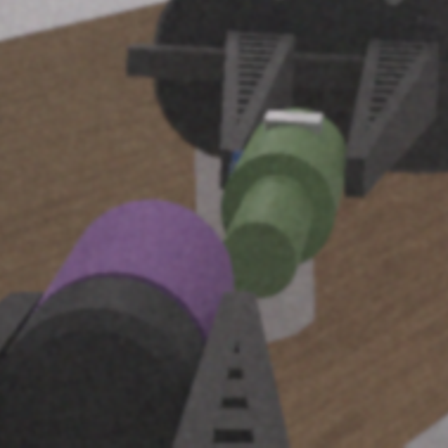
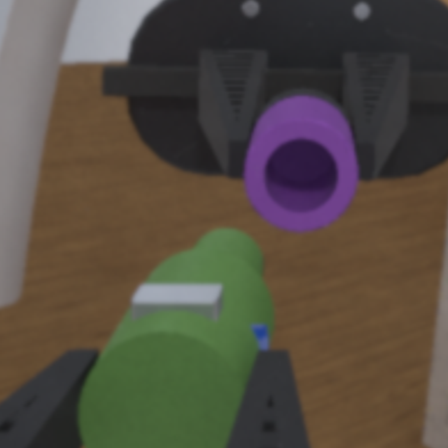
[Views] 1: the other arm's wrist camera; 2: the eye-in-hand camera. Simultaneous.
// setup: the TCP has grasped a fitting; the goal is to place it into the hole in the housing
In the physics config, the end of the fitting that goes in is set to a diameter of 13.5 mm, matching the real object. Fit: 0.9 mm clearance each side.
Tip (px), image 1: (258, 260)
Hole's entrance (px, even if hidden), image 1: (150, 282)
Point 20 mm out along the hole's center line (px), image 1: (174, 226)
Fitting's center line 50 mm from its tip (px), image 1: (296, 163)
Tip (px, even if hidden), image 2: (227, 264)
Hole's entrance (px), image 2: (301, 175)
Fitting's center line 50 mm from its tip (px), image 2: (167, 407)
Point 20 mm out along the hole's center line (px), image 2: (300, 205)
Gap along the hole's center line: 27 mm
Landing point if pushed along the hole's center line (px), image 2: (238, 216)
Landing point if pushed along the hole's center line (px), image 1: (240, 342)

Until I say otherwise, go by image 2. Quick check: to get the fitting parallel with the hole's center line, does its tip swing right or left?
Left

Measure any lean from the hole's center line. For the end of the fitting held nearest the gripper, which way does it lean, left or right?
left

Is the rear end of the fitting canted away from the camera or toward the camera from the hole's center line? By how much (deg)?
Away, 1°

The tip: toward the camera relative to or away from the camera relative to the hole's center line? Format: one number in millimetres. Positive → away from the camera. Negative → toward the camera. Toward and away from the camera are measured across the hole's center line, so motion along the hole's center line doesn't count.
10

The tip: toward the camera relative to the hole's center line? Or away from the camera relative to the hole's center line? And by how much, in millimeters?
Away, 10 mm

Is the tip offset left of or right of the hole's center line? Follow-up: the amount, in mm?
Left, 12 mm

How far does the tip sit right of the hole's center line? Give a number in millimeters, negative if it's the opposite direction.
-12

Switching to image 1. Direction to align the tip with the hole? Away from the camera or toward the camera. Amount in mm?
Toward, 4 mm
